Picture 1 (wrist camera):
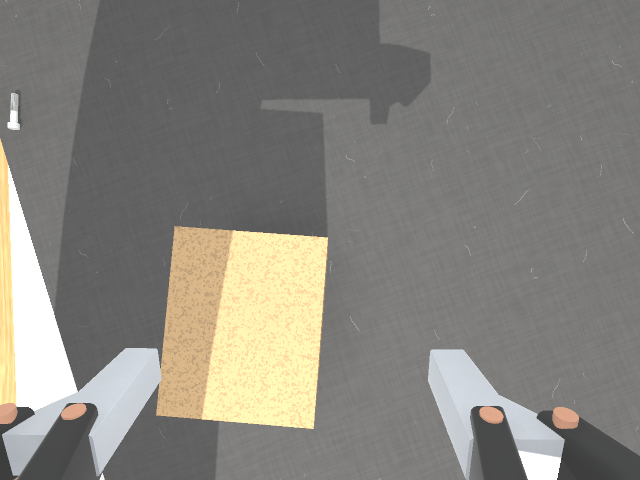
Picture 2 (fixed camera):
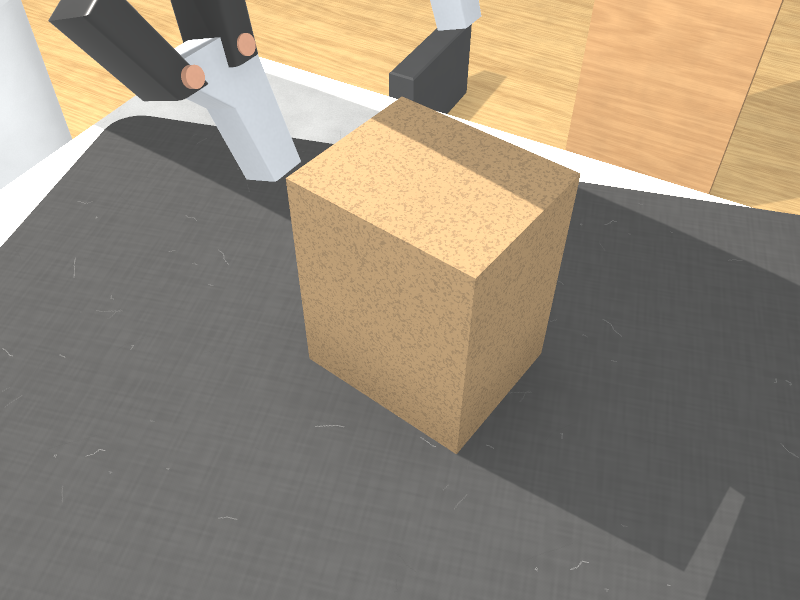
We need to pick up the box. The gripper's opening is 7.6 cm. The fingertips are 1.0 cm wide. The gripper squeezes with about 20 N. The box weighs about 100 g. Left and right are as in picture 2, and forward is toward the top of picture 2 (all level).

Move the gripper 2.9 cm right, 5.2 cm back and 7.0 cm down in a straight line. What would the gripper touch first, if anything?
The box
